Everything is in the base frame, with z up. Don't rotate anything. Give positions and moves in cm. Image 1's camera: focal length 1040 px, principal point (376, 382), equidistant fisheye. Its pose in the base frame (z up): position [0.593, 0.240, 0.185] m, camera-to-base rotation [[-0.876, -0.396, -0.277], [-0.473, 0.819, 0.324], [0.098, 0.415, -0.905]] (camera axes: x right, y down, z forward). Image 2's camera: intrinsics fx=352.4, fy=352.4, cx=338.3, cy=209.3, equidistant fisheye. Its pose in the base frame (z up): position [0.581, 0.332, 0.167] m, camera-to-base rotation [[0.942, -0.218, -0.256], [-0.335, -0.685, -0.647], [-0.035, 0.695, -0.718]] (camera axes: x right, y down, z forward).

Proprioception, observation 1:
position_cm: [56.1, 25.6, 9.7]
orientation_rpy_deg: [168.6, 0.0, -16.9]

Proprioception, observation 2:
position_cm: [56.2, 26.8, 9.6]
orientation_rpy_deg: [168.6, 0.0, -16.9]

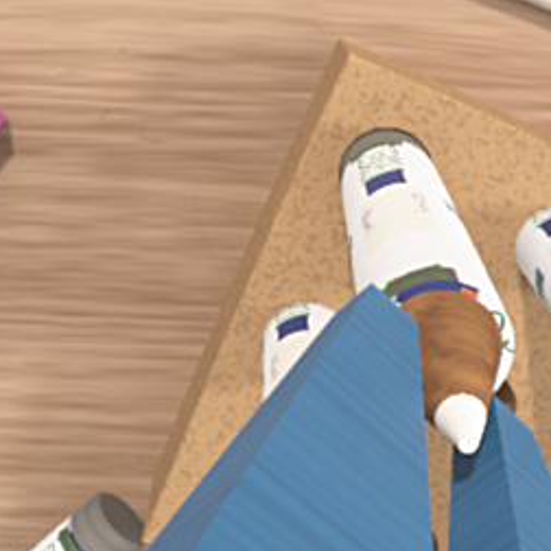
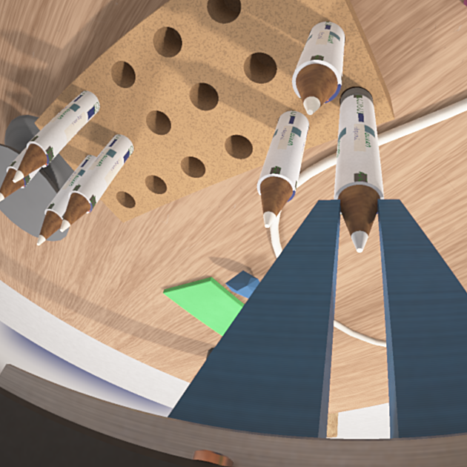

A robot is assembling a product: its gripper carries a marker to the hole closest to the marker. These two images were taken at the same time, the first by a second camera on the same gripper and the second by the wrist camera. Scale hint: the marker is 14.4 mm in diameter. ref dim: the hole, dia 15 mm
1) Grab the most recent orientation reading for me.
[168.6, 0.0, -16.9]

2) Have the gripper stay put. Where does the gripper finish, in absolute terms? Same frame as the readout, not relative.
[56.2, 26.8, 9.6]

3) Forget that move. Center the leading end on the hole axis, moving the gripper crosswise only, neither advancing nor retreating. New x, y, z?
[56.2, 26.8, 9.6]

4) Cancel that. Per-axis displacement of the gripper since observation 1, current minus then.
[0.1, 1.2, -0.1]
